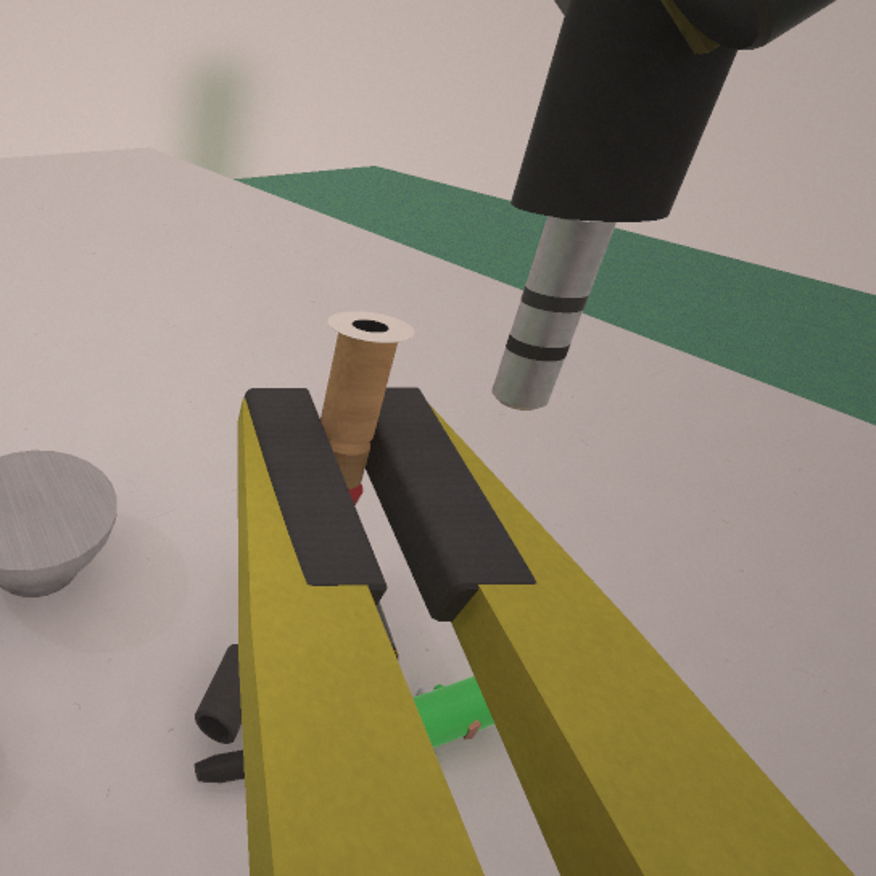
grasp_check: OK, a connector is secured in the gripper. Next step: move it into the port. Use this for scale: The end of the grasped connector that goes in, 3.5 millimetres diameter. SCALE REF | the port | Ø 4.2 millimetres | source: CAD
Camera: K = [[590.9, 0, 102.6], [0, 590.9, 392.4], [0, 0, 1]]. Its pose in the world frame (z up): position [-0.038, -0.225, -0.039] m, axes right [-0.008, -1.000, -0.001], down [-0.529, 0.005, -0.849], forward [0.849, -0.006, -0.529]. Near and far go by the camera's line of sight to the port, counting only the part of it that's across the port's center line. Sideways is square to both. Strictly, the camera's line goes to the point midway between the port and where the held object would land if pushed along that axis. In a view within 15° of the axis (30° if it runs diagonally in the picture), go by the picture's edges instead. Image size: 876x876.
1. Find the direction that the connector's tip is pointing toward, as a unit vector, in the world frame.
[-0.05, -0.04, -1.00]
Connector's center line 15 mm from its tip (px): (591, 190)
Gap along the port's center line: 0.0062 m
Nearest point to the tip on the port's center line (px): (381, 277)
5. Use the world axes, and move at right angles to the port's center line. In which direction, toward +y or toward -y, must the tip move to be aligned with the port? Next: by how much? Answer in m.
0.0024 m -y
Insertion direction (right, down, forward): [0.00, 0.88, 0.48]
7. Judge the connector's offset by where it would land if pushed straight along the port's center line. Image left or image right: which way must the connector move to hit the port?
Image left
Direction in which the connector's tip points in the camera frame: [0.04, 0.87, 0.48]
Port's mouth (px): (370, 326)
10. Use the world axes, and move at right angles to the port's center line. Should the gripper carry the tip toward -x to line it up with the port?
No
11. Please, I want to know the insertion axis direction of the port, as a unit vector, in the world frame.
[-0.05, 0.00, -1.00]
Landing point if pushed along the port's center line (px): (490, 470)
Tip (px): (517, 402)
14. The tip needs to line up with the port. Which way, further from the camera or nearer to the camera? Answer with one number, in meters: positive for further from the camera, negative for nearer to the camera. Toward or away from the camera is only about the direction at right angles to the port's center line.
+0.0263
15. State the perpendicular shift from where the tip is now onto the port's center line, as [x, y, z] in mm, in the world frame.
[29.4, -2.4, -1.5]
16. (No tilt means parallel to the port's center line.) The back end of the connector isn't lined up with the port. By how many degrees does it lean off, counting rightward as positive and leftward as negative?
-2°
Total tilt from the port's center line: 2°
